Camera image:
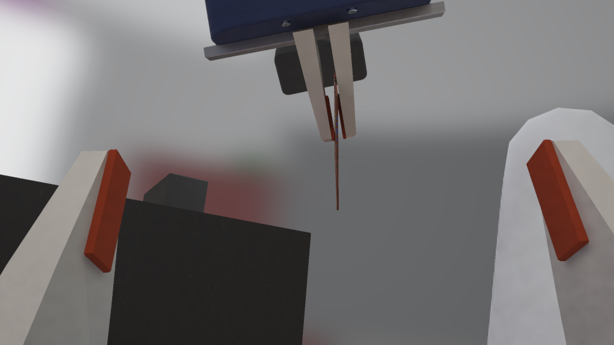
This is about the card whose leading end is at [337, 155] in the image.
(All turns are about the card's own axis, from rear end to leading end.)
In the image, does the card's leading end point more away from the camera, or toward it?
Toward
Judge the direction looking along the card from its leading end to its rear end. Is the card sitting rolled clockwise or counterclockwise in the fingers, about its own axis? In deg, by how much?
Clockwise, 9.1°
